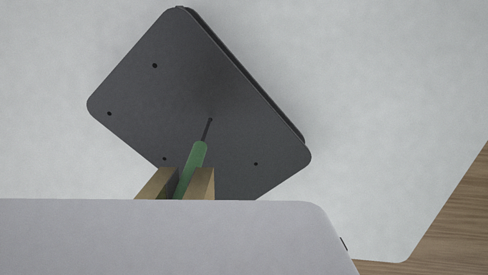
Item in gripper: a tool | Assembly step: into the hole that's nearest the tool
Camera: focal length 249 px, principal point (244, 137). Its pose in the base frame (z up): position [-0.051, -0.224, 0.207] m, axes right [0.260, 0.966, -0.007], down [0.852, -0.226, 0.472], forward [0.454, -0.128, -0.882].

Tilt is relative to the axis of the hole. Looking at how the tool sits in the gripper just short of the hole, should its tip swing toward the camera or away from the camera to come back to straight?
Its tip should swing 4.7° away from the camera.
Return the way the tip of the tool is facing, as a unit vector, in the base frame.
[-0.06, 0.06, -1.00]
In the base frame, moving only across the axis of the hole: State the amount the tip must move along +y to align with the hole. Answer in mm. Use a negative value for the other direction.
-1.1
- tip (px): (210, 117)
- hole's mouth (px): (210, 119)
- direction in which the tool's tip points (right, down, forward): [0.05, -0.53, 0.84]
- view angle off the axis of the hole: 25.3°
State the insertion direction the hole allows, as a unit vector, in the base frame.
[0.00, 0.00, -1.00]
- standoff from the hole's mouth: 1.9 mm
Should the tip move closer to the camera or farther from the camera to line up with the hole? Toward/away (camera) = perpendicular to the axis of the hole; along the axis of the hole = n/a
farther
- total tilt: 4.8°
